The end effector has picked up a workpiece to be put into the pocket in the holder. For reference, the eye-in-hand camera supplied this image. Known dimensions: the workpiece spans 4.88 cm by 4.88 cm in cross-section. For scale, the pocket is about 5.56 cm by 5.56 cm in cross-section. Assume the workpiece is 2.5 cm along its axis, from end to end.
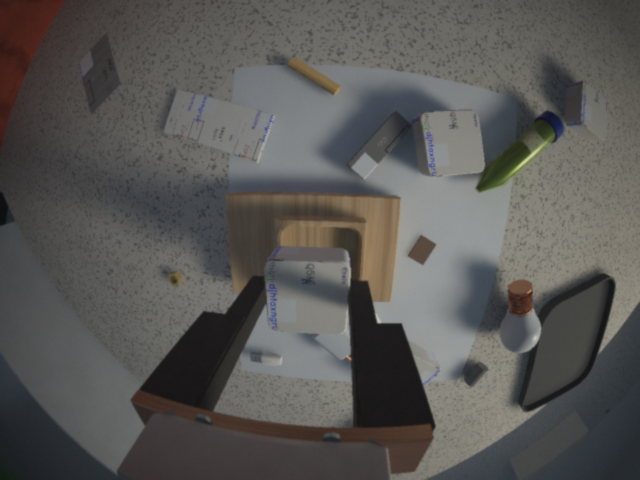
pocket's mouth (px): (318, 265)
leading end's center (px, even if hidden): (310, 281)
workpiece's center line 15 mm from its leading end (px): (308, 291)
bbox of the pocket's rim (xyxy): [279, 226, 360, 300]
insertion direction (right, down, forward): [0.07, -0.27, 0.96]
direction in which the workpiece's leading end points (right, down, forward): [0.07, -0.27, 0.96]
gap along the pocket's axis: 1.78 cm
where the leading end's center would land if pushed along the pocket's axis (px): (313, 271)

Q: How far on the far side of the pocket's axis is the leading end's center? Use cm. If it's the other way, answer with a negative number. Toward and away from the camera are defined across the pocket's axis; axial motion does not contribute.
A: +0.58
